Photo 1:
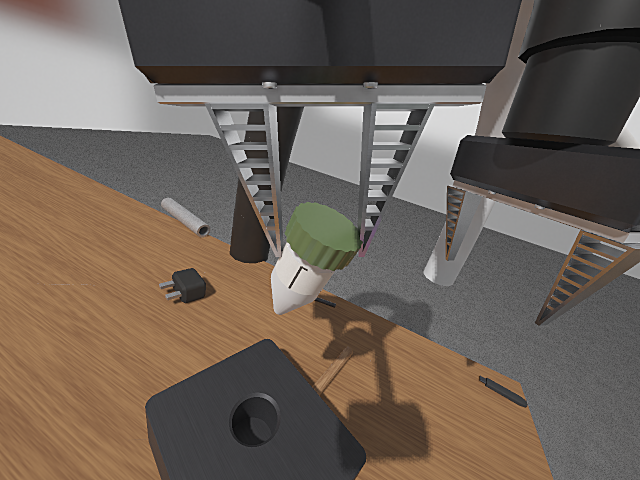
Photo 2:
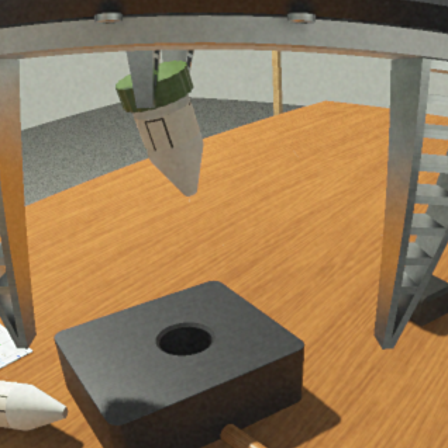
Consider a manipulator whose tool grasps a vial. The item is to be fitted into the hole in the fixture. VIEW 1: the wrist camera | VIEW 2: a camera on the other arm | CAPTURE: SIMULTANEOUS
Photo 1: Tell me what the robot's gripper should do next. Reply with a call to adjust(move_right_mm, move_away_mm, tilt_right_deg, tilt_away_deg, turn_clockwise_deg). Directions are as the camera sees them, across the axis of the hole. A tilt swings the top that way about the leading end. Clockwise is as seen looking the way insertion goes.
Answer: adjust(-0.2, -10.4, -12, 9, 0)
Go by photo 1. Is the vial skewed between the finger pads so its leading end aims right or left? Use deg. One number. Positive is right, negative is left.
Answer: -26
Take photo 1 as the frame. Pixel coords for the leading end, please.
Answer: x=279, y=309
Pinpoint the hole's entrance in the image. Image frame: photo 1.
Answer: x=255, y=417
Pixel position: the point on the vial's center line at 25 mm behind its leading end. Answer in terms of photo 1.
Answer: x=295, y=282
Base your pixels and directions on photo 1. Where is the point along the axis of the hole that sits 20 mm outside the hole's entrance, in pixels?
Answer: x=259, y=400
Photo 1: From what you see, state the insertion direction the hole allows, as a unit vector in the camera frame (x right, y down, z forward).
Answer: [-0.23, 0.87, 0.43]
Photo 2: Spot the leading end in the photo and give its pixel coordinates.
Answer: x=190, y=192
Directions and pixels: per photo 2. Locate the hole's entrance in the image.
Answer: x=185, y=338
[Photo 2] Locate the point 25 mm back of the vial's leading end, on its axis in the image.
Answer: x=176, y=149
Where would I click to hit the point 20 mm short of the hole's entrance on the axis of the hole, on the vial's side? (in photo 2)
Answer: x=182, y=308
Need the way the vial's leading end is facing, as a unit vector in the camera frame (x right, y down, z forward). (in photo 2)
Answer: [0.27, 0.72, 0.64]
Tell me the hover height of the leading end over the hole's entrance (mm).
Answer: 89
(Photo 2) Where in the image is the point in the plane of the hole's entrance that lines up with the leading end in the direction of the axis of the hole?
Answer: x=202, y=340
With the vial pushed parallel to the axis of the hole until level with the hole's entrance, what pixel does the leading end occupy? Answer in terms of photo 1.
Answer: x=259, y=402
